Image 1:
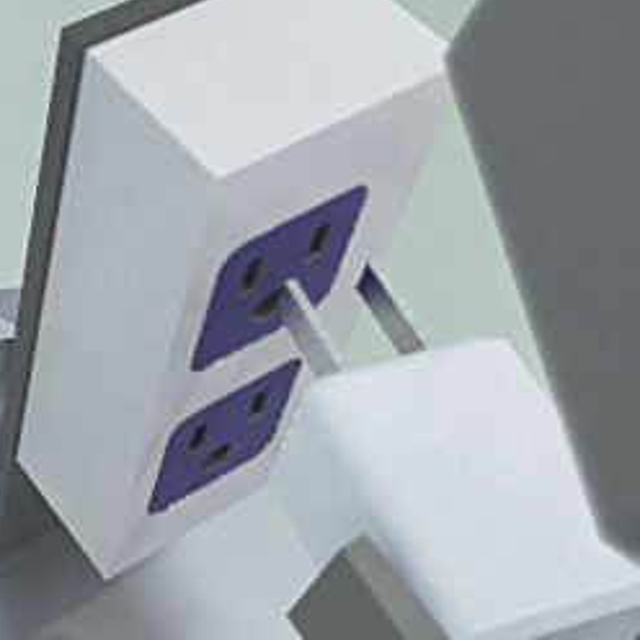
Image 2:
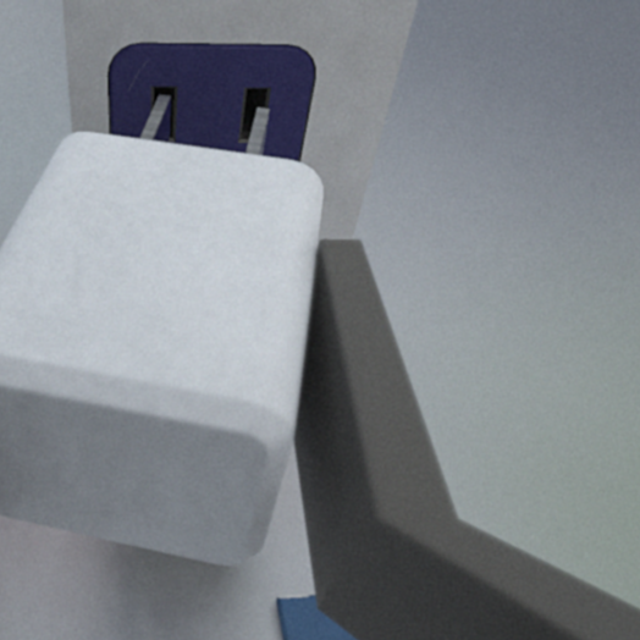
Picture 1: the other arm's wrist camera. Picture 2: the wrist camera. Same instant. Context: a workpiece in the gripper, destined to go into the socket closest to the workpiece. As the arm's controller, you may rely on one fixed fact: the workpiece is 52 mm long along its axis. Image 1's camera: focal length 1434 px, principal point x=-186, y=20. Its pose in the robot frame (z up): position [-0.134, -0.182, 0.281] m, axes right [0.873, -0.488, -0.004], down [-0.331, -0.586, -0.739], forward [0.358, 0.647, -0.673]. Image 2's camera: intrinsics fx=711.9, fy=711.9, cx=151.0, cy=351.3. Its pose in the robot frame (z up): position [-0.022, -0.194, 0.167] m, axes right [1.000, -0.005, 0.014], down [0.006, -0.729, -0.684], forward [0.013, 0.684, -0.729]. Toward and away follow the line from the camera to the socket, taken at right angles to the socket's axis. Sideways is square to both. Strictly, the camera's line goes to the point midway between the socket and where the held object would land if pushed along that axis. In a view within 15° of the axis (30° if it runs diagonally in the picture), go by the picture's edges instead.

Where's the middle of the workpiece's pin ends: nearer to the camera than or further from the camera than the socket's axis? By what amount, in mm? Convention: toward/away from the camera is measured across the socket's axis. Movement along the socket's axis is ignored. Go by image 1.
nearer, 2.3 mm
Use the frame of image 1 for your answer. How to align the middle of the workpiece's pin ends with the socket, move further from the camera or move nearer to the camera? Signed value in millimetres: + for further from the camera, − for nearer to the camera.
+2.3
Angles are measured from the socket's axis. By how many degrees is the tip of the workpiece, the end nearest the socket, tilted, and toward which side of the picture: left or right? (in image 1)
12° to the right
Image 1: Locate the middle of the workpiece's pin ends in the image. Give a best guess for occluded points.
x=314, y=302
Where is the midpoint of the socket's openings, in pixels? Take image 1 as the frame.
x=278, y=281
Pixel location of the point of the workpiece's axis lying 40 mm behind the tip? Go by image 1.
x=481, y=566
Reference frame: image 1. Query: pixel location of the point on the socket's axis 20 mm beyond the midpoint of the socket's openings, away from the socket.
x=379, y=383
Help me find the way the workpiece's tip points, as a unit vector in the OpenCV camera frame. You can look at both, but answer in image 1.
[-0.27, -0.67, 0.69]
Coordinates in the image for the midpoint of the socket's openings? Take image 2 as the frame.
x=206, y=148
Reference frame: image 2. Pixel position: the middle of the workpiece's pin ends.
x=209, y=156
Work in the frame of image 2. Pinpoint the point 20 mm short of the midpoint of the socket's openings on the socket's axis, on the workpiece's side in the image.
x=215, y=232
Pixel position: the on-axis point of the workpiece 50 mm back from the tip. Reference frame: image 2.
x=113, y=461
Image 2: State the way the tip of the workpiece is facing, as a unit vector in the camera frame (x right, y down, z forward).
[0.23, -0.73, 0.64]
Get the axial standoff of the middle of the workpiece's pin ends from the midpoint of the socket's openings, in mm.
6.7 mm
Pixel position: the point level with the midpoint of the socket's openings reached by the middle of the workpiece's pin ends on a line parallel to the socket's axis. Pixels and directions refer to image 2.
x=206, y=130
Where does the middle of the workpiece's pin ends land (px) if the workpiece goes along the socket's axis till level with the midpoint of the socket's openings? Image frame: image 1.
x=281, y=269
